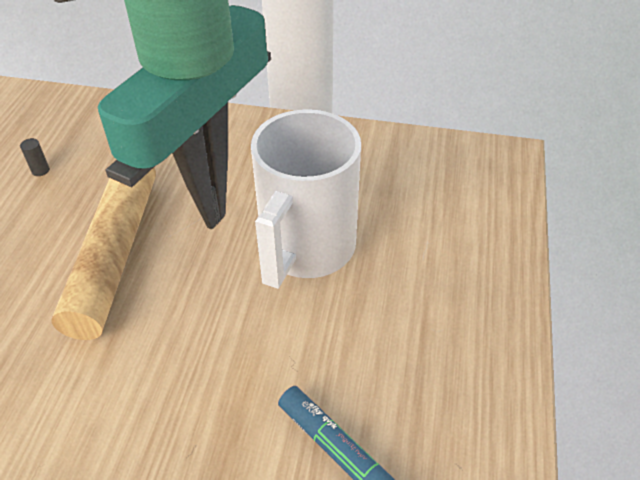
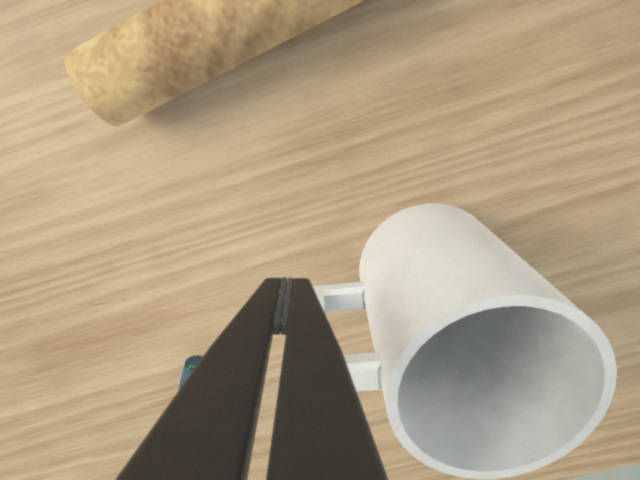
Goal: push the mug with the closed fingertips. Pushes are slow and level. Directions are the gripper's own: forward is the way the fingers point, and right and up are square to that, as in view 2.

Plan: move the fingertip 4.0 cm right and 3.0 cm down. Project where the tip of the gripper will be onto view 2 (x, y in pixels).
(398, 357)

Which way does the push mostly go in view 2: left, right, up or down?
right

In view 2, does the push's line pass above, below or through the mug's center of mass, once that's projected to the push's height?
Below it

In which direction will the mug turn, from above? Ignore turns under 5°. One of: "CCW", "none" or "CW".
CCW

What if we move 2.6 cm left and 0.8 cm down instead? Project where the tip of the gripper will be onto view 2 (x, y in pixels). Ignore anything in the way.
(214, 301)

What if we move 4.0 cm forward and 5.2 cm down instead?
(294, 343)

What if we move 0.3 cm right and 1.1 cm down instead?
(295, 309)

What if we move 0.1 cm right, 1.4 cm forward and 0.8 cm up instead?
(291, 245)
